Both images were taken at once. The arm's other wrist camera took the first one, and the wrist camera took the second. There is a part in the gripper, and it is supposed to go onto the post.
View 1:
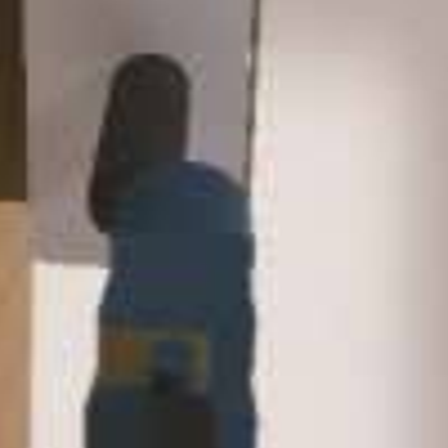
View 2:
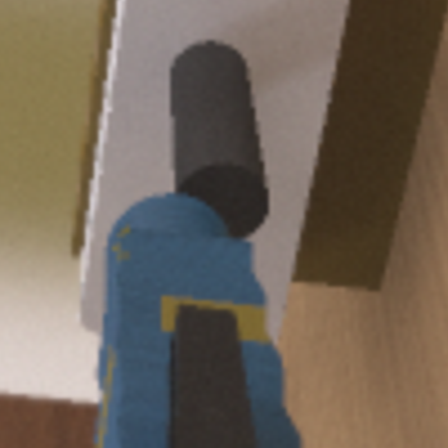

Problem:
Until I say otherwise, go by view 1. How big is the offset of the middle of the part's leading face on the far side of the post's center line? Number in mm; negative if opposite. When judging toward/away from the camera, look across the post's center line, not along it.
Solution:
-5
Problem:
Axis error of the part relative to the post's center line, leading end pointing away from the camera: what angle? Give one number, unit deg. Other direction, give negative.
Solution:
-11
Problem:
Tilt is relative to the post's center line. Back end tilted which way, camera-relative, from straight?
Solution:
Away from the camera.
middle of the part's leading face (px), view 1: (185, 210)
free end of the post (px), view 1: (134, 203)
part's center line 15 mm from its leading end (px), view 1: (180, 291)
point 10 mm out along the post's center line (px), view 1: (128, 242)
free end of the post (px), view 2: (222, 204)
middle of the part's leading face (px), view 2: (169, 252)
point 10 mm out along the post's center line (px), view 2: (226, 247)
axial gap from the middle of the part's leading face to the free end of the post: 7 mm
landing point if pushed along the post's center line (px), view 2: (168, 220)
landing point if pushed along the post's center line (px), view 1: (187, 182)
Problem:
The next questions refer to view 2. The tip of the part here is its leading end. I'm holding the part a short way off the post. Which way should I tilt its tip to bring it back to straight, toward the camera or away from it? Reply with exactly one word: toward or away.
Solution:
toward
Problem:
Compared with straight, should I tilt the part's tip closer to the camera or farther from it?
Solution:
Closer to the camera.
